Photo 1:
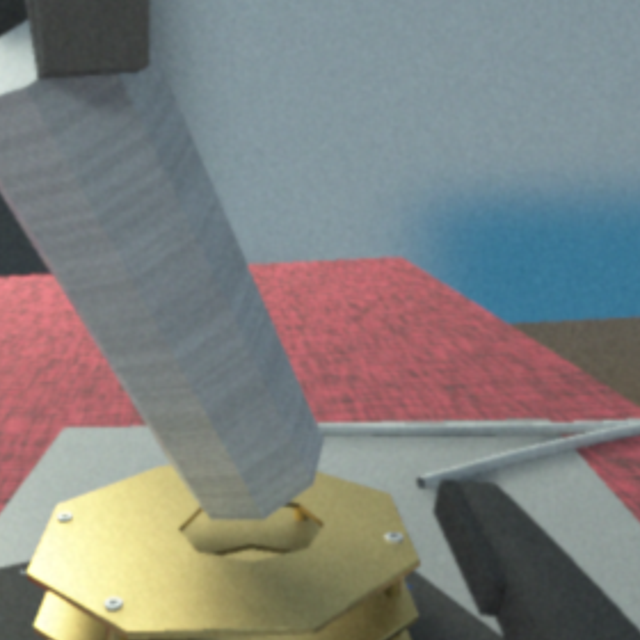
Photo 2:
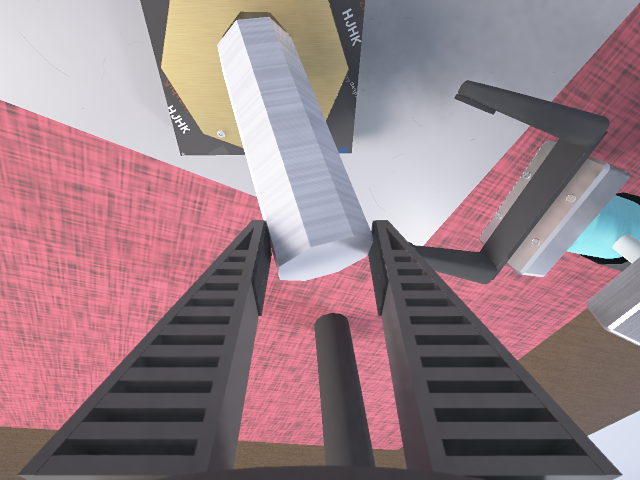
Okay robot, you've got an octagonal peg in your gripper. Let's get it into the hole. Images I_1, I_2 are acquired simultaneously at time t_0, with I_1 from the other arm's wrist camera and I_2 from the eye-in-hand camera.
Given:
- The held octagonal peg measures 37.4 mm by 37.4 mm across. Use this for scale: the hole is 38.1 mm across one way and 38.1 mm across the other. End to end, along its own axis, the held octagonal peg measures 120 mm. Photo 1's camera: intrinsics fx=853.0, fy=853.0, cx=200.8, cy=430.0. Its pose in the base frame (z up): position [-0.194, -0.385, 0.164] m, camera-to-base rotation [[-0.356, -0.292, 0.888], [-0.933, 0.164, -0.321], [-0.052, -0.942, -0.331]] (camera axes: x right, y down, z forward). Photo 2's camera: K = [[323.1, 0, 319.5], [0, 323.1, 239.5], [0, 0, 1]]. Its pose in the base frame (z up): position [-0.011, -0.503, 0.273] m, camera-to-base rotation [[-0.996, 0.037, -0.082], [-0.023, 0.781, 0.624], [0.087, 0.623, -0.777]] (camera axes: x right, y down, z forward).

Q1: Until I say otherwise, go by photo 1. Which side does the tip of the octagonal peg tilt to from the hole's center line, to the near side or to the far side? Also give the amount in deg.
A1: 24.7° to the far side
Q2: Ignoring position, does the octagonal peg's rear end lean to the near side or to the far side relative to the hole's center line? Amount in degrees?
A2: 24.7° to the near side
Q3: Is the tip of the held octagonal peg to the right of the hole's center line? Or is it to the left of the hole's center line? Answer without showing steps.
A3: right
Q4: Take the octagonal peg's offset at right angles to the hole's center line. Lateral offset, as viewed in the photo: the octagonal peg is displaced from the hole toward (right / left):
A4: Right
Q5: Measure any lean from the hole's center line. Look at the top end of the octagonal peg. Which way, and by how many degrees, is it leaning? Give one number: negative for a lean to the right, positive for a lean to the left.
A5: +18.6°
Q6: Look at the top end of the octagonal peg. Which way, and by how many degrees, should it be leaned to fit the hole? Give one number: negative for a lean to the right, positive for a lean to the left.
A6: -18.6°
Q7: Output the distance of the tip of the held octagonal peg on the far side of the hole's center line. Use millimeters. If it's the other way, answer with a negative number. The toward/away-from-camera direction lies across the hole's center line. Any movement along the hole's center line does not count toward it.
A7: 0.6
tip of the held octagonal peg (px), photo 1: (254, 464)
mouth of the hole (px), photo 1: (250, 526)
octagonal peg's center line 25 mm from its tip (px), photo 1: (220, 401)
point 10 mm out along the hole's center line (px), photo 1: (249, 493)
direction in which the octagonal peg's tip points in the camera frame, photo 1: [0.38, 0.67, 0.64]
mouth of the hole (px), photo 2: (258, 52)
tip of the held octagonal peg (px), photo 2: (256, 55)
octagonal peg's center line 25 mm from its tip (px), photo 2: (267, 88)
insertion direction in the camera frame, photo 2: [-0.09, -0.62, 0.78]
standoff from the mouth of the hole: 18.2 mm
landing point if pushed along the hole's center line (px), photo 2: (258, 49)
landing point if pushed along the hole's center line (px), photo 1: (256, 525)
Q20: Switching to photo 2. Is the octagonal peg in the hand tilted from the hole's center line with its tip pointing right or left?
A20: left
